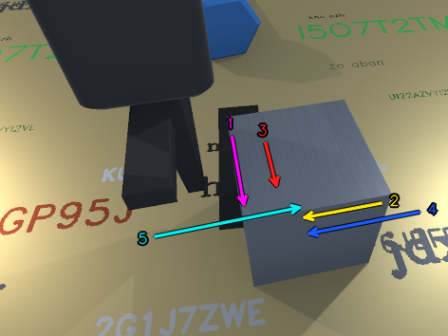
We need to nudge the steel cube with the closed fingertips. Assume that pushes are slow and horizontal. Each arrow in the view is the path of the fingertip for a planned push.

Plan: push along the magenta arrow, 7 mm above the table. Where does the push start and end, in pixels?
From (232, 137) to (243, 204)

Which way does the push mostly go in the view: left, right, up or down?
down

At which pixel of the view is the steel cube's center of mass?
(299, 191)

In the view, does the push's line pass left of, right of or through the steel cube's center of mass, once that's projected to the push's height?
Left of it

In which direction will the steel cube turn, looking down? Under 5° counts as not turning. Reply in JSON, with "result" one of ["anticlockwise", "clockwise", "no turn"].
{"result": "anticlockwise"}
